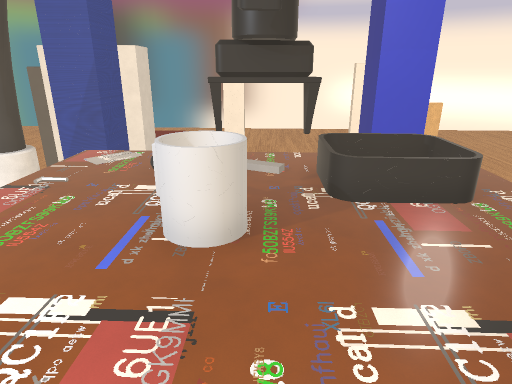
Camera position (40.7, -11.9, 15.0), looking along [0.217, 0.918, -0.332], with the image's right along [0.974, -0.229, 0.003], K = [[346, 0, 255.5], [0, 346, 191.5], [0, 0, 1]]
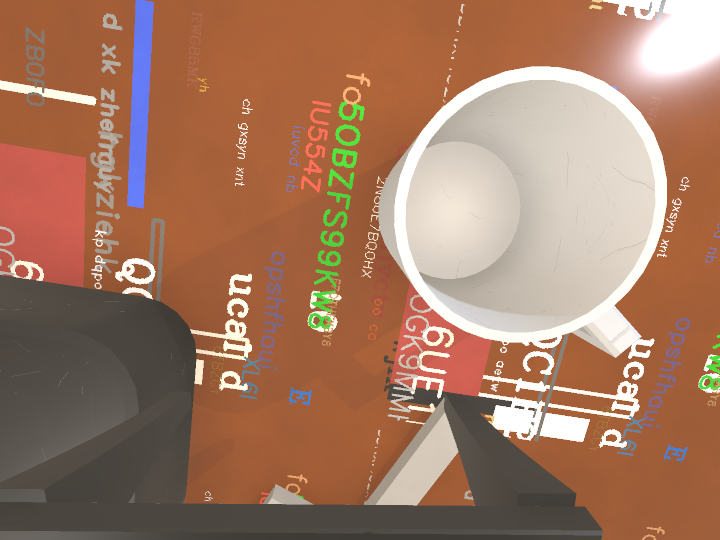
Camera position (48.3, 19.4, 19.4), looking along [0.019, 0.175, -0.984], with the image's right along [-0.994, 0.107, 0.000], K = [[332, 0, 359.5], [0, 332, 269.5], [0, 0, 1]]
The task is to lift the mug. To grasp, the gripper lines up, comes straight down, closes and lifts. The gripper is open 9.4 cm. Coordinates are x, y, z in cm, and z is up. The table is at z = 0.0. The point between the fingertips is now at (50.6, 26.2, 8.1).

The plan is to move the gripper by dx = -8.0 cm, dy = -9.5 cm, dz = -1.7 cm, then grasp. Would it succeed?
No.
